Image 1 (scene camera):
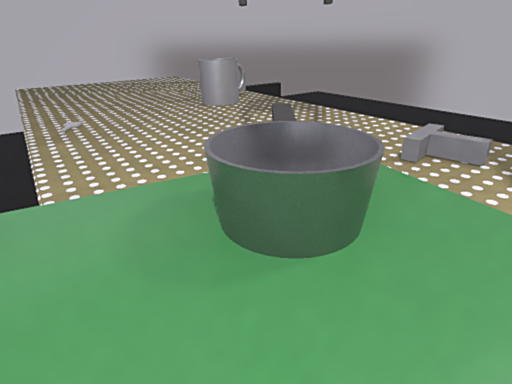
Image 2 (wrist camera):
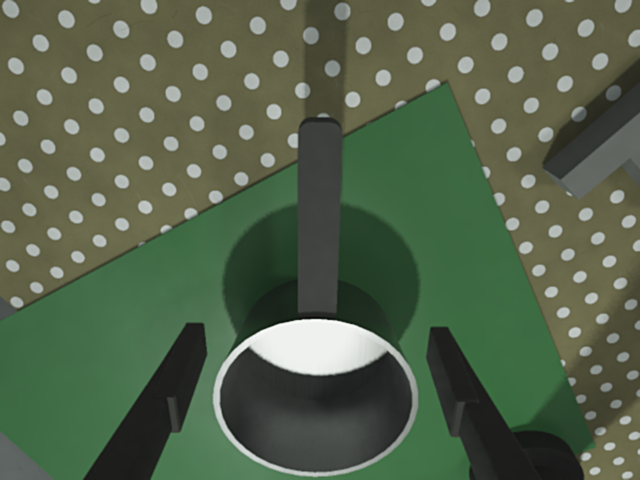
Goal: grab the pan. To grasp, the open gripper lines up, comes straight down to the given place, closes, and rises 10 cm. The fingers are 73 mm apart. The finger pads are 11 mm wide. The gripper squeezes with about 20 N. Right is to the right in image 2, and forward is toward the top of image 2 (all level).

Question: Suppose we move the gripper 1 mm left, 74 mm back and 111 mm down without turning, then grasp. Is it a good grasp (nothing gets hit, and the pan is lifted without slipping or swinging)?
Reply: No.
